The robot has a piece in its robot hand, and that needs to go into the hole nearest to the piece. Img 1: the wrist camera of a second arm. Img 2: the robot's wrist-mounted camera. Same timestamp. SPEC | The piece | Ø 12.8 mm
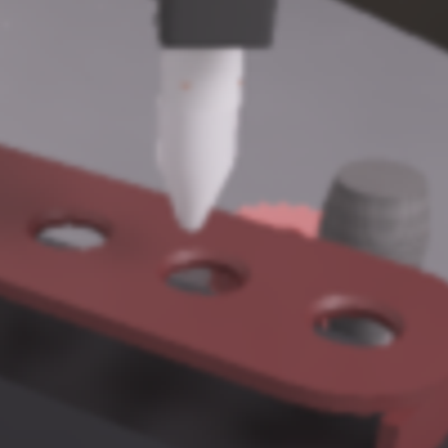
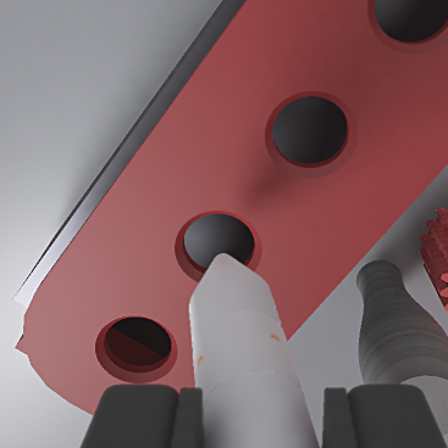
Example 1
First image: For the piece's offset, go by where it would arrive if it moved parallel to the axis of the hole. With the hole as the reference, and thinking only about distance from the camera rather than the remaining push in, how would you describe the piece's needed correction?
Closer to the camera

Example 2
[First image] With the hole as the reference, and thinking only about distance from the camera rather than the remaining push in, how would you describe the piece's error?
Further from the camera than the target

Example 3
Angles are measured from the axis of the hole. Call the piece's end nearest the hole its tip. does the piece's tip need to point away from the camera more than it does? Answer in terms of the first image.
yes

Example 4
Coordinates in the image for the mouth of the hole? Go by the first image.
(203, 271)

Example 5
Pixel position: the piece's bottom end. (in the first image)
(190, 227)

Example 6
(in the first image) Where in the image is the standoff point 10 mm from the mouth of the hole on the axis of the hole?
(208, 219)

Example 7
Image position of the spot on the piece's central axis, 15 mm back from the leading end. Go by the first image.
(196, 139)

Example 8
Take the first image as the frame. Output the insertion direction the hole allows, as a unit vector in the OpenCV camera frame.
[0.02, 0.81, 0.59]

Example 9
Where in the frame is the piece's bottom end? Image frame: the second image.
(222, 261)

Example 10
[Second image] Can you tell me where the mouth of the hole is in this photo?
(218, 249)

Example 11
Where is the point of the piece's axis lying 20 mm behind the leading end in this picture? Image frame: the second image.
(239, 345)

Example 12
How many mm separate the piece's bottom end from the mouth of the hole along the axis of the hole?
7.9 mm

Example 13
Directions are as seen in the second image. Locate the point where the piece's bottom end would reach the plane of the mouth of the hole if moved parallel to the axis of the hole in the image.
(225, 236)

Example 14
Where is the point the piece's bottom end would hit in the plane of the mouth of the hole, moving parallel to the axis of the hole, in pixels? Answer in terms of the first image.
(187, 268)

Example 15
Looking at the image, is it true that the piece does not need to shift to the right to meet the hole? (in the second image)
Yes

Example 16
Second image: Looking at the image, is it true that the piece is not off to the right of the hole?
No
